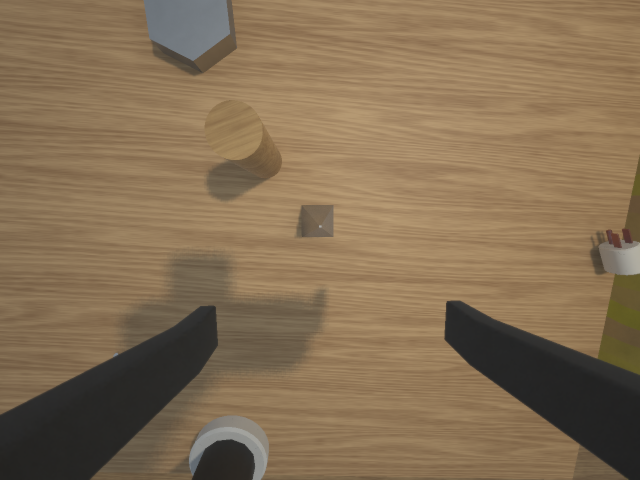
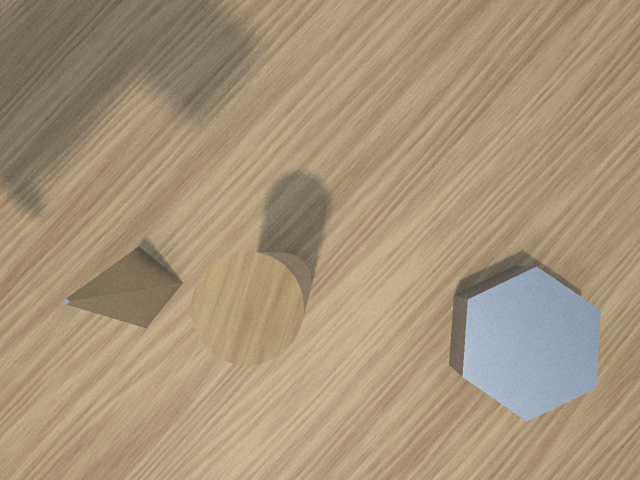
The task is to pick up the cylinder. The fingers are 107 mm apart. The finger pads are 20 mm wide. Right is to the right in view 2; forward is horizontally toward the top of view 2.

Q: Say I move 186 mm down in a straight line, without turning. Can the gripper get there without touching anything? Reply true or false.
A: false
